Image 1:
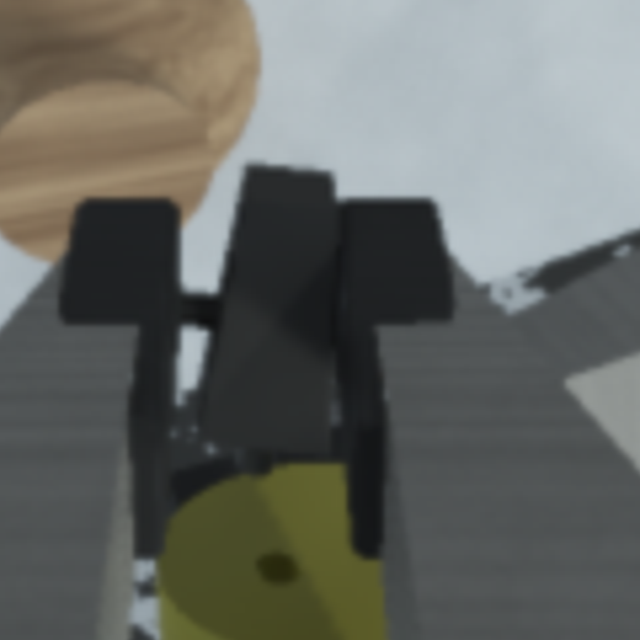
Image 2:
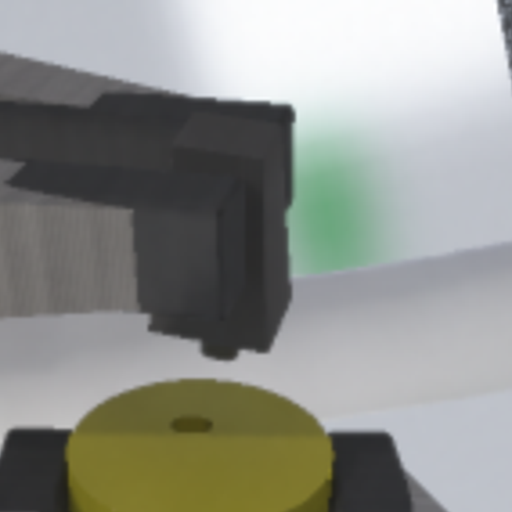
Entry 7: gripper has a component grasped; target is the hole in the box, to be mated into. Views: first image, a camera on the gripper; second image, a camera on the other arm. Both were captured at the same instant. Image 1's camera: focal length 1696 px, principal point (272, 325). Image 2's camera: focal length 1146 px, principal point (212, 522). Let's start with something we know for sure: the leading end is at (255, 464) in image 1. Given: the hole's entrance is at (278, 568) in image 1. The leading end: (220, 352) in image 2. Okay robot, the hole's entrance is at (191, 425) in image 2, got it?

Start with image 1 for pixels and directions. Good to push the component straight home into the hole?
Not yet. Tilt the component's tail end 7 degrees left and 2 degrees to the near side, pivoting on its leading end. Roll it 18 degrees counterclockwise, as seen from its tail end. Move the component 1.8 mm right and 2.7 mm to the near side. Then guide it straight in.
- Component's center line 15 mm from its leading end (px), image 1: (275, 305)
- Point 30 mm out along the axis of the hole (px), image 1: (274, 252)
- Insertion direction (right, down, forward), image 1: [0.01, 0.89, 0.46]
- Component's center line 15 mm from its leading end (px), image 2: (224, 232)
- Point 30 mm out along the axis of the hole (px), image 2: (193, 167)
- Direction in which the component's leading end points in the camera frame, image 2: [-0.02, 0.70, 0.71]
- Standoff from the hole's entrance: 8.9 mm
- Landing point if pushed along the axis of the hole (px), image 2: (218, 420)
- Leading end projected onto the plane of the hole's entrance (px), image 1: (257, 550)
